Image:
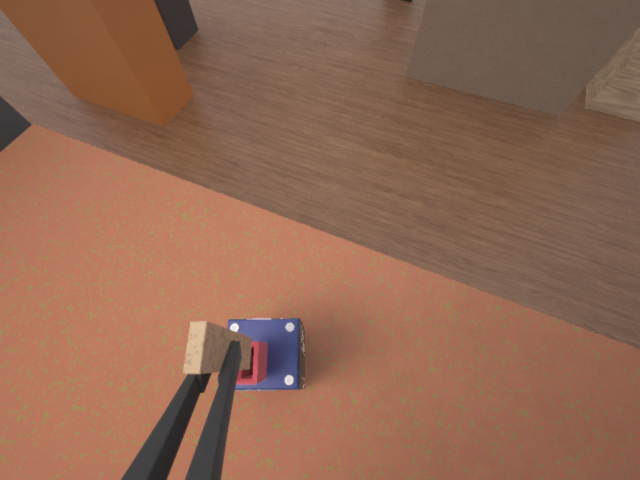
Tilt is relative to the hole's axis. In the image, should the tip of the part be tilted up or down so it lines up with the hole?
up

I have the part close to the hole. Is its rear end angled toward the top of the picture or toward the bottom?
Top

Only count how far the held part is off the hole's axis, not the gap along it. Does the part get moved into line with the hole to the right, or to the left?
left

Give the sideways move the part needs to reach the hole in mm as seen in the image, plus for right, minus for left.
-1.2 mm

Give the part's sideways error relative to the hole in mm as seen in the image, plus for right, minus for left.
+1.2 mm

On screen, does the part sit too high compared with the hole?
Yes
